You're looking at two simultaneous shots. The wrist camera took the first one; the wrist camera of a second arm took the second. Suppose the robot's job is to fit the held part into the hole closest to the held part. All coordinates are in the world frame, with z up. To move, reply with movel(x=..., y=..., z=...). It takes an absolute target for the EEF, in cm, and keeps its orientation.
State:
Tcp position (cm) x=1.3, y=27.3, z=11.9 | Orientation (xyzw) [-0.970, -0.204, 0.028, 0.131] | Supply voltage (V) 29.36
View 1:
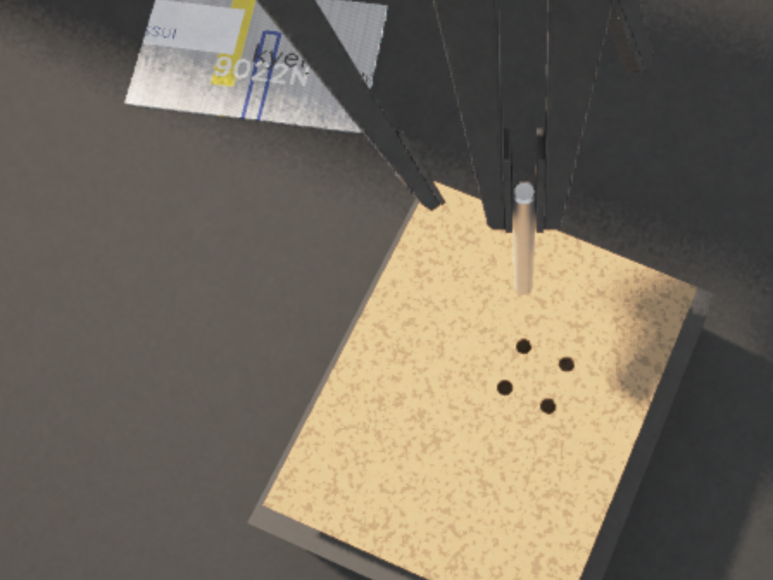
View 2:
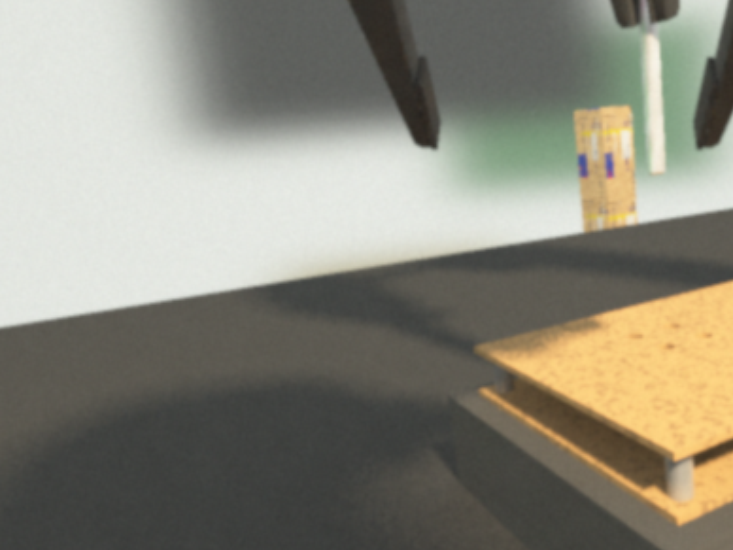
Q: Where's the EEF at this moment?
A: x=1.3, y=27.3, z=11.9

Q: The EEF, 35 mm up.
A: movel(x=1.3, y=27.3, z=15.4)
